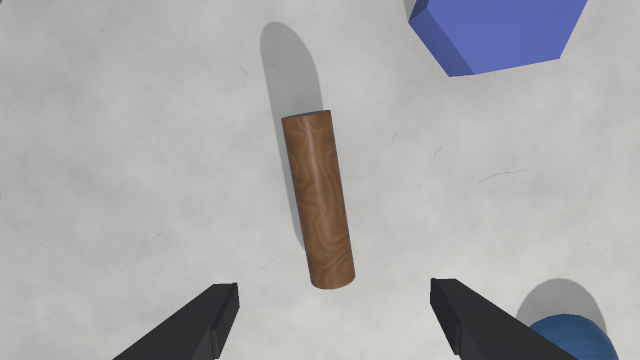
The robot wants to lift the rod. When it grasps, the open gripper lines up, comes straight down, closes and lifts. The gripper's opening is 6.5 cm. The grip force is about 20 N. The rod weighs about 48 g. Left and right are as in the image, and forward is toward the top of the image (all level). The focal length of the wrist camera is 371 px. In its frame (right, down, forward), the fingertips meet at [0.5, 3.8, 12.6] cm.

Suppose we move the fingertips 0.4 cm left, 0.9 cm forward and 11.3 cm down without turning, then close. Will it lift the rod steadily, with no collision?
Yes

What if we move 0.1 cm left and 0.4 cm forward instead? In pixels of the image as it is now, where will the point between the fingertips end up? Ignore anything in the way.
[330, 281]

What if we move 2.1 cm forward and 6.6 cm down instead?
[332, 183]
